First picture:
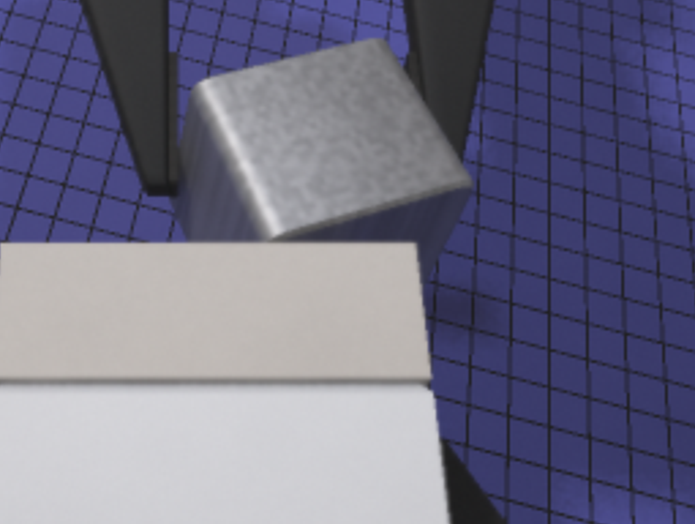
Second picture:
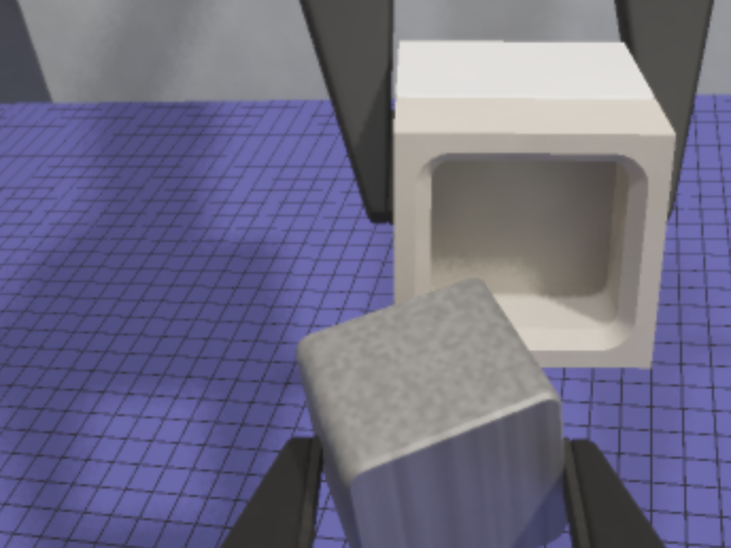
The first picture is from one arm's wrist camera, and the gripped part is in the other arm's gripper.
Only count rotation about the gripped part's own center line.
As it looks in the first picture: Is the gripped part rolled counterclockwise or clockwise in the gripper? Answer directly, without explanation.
clockwise

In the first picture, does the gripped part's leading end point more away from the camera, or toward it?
toward

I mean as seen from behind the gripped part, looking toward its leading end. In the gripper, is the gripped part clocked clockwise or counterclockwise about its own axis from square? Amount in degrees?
7° counterclockwise

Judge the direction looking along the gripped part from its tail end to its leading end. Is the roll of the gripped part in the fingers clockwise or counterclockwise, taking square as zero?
counterclockwise

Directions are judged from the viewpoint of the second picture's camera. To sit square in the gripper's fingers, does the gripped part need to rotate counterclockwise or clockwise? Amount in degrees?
7° clockwise
